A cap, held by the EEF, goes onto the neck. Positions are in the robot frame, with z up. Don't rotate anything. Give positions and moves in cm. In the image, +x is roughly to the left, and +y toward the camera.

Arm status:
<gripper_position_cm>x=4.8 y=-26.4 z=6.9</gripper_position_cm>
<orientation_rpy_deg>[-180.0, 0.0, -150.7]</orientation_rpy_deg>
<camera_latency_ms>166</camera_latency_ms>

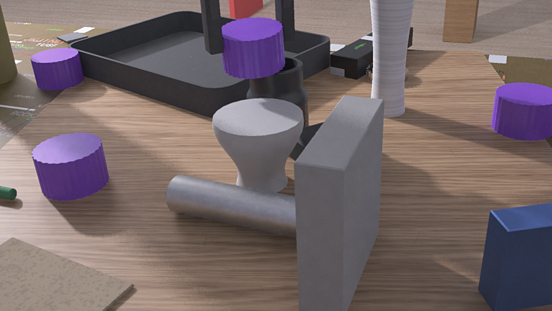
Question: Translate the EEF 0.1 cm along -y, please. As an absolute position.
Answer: x=4.8 y=-26.5 z=6.9
